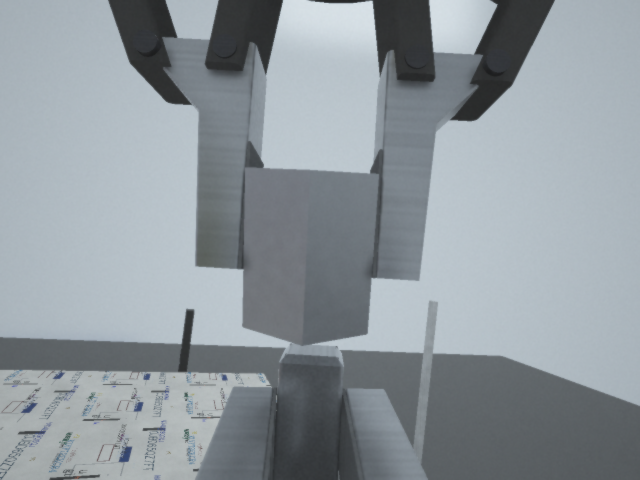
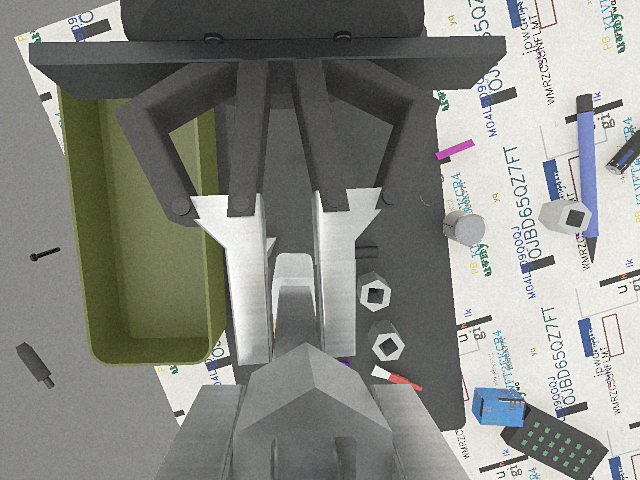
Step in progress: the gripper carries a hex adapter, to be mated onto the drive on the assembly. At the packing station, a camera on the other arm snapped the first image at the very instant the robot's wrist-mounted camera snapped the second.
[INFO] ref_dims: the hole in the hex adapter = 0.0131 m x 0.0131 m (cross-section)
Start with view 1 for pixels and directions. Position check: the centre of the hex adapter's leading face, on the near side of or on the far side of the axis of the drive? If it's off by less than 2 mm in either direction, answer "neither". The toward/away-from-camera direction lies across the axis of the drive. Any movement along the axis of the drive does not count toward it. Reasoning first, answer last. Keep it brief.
View 1: leading end at (306, 318), drive at (312, 349)
View 2: leading end at (304, 403), drive at (297, 386)
Let g be the gap along the axis, d the offset away from view 1's camera, and s the offset to the right in view 1
s ≈ -1.6 mm
In view 1 it looks 6.2 mm out along the axis: 0.98 g + 0.22 d = 6.2
In view 2 it looks 3.7 mm out along the axis: 0.51 g + 0.86 d - 0.02 s = 3.7
Solving: g = 6.2 mm, d = 0.6 mm
Answer: neither
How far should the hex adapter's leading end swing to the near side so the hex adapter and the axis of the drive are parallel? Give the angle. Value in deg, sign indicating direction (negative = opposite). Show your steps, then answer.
If it were straight, the hex adapter would be seen about 82° from end-on
It's seen about 70° from end-on
Its tail end leans 82 - 70 = 12° to the near side, so its leading end points to the far side
Answer: 12
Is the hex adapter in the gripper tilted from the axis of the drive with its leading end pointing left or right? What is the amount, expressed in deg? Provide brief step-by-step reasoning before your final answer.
Leading end at (306, 318)
30 mm back along its center line: (313, 175)
If it were straight, that would be at (314, 179)
The difference has a component of 1.4 px left
At about 4.8 px/mm, that's 1.4 / 4.8 = 0.3 mm
Its tail end leans asin(0.3 / 30) = 1° that way, so its leading end points right
Answer: Right, 1 deg
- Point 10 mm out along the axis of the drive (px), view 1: (315, 301)
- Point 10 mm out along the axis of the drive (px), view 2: (297, 410)
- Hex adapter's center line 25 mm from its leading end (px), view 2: (311, 460)
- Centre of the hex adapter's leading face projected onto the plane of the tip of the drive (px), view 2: (303, 388)
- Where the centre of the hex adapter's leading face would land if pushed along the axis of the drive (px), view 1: (305, 348)
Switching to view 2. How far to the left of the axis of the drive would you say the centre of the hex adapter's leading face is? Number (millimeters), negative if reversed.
-1.6
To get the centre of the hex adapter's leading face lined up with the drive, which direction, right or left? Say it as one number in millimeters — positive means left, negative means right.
1.6
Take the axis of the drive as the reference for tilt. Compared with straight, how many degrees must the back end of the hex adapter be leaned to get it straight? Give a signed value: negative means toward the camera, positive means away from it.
+12°
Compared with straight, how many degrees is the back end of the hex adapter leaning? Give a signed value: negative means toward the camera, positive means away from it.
-12°
